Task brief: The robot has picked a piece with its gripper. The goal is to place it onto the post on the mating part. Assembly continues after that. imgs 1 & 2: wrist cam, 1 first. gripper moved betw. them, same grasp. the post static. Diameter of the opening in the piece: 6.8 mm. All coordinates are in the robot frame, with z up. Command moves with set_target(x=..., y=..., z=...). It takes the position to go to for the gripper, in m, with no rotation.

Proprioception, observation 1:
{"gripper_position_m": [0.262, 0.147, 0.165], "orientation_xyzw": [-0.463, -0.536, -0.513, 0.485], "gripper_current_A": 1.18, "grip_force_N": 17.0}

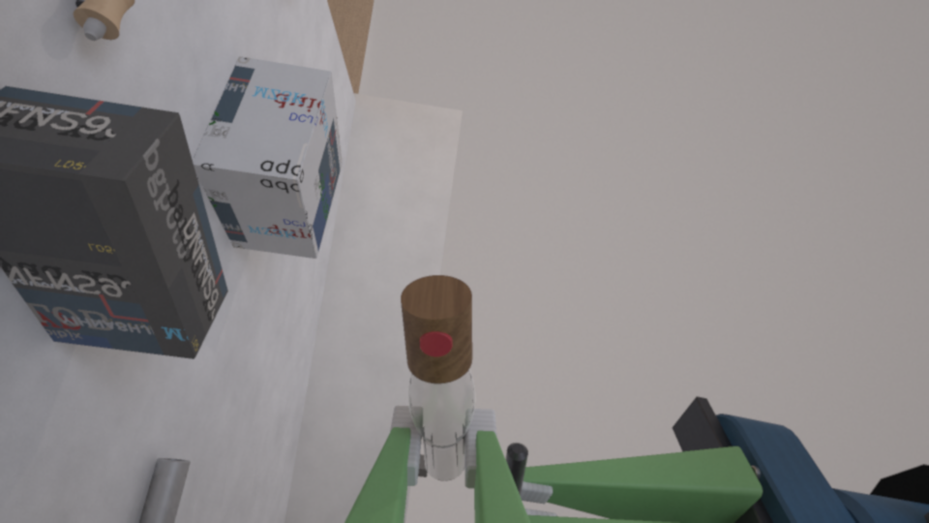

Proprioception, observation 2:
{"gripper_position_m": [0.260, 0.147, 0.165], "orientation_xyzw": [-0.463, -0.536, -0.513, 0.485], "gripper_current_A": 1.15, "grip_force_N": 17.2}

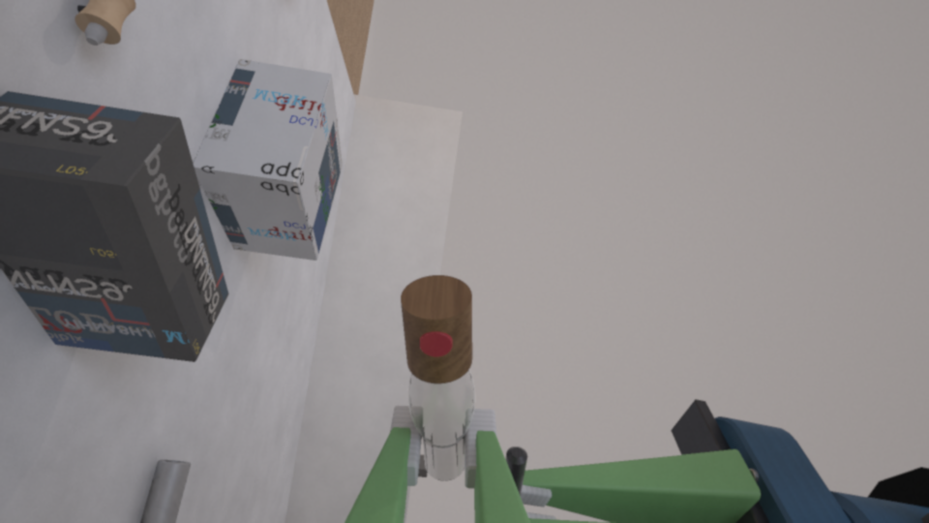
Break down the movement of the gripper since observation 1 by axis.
[-0.002, 0.000, 0.000]

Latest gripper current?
1.15 A

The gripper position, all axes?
[0.260, 0.147, 0.165]

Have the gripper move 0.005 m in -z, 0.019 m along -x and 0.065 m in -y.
set_target(x=0.241, y=0.082, z=0.160)
